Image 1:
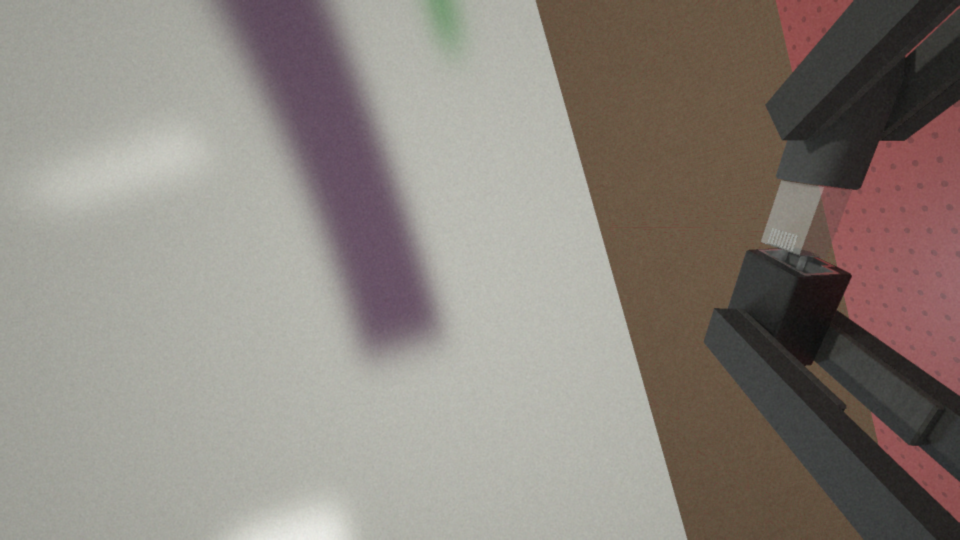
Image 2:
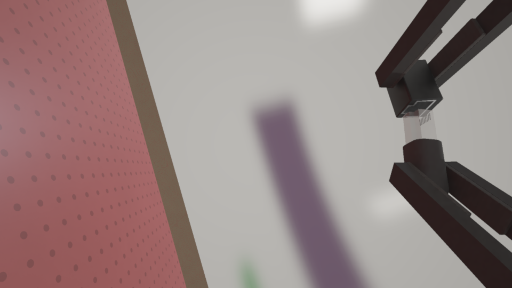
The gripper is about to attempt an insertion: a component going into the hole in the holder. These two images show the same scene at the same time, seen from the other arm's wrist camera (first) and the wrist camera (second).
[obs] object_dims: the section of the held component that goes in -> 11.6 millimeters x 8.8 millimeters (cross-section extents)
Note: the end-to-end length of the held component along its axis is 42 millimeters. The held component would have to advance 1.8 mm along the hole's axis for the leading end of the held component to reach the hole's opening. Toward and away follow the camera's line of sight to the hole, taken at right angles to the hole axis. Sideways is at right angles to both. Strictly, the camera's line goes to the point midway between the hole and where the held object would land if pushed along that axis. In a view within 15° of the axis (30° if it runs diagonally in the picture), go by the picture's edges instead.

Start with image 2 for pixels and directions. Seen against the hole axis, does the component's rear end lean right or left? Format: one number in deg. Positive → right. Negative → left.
-10

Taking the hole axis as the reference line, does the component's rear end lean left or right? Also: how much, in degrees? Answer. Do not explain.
left, 10°

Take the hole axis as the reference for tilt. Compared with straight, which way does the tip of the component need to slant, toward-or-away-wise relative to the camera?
Away from the camera

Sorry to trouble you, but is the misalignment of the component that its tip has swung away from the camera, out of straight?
No

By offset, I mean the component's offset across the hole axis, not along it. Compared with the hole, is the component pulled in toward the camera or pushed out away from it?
Pushed out

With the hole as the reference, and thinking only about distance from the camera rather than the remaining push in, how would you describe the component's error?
Further from the camera than the target

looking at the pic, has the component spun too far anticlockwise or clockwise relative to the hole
clockwise

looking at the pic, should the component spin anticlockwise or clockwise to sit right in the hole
anticlockwise
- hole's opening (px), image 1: [797, 261]
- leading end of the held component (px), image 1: [791, 250]
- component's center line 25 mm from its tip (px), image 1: [832, 136]
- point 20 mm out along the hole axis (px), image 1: [830, 173]
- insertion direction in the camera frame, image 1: [-0.03, 0.90, 0.44]
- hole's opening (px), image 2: [418, 109]
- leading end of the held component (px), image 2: [417, 114]
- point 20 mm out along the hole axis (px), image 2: [433, 146]
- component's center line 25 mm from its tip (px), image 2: [423, 164]
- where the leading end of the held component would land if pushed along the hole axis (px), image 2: [416, 111]
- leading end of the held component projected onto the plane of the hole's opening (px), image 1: [788, 257]

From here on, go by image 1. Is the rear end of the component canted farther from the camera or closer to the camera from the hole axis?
farther

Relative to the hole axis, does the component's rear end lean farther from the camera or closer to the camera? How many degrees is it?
farther, 10°
